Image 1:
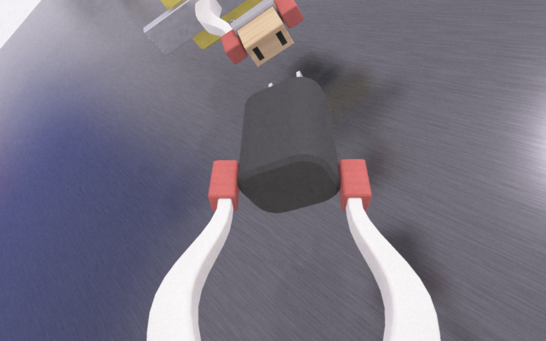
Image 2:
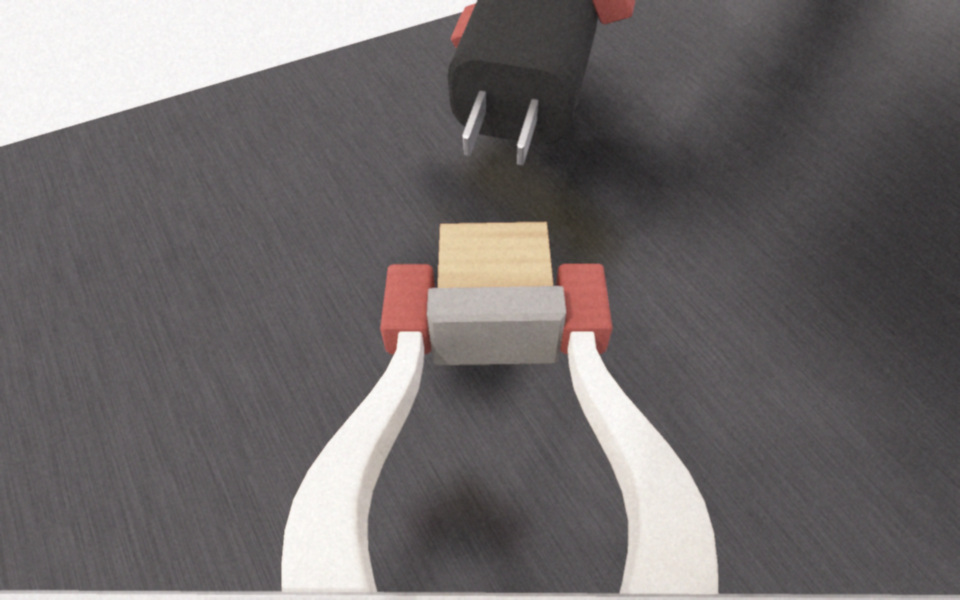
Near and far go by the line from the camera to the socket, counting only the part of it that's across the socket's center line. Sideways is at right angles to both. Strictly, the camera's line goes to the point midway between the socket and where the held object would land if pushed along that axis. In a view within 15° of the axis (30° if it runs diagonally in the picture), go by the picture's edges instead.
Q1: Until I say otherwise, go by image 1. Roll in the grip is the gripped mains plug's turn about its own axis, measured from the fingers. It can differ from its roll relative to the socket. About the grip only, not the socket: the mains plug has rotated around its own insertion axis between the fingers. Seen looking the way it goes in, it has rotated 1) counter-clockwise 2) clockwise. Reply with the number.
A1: 1

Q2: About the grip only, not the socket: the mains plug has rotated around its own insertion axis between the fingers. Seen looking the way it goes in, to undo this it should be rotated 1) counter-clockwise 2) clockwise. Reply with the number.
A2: 2

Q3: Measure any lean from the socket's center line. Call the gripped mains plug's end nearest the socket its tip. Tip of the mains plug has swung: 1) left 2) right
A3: 2

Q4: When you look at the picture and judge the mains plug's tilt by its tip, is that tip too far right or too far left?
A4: The tip is too far right.

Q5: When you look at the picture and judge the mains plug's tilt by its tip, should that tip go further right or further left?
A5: The tip should go further left.
